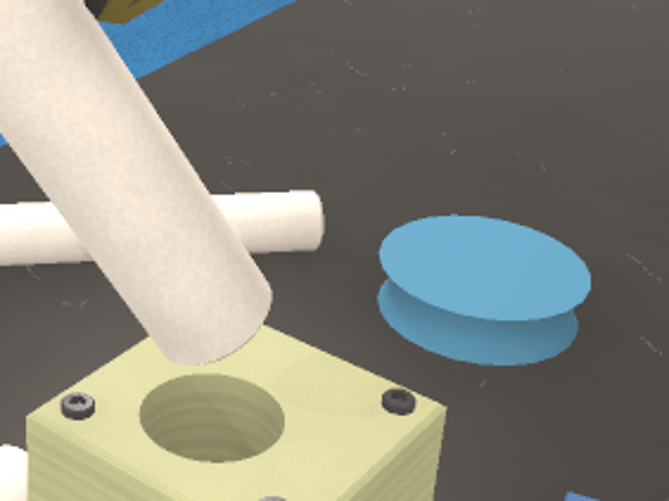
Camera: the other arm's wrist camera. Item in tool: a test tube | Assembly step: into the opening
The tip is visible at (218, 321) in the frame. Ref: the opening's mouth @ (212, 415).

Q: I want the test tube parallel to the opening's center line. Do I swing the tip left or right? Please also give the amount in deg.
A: left, 30°

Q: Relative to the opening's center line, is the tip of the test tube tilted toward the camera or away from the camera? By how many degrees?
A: away, 10°

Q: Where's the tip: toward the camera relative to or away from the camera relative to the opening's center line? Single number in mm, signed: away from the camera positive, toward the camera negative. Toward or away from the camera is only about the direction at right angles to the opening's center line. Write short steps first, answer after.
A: Tip at (218, 321), opening at (212, 415)
Gap along the axis ≈ 15.7 mm
Pushed straight in, it lands at (212, 409)
Its miss has a component of 6.9 px away from the camera
Scale that way ≈ 3.98 px/mm
Offset = 6.9 / 3.98 = 1.7 mm
Answer: 1.7
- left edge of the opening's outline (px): (139, 410)
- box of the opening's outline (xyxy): [139, 373, 284, 462]
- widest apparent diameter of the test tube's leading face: 113 px
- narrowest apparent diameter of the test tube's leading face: 66 px
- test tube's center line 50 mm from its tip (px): (37, 61)
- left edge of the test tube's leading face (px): (168, 339)
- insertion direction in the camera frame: [-0.03, 0.90, 0.44]
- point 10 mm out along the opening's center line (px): (215, 360)
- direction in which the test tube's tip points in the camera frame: [0.49, 0.73, 0.48]
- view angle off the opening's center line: 53°
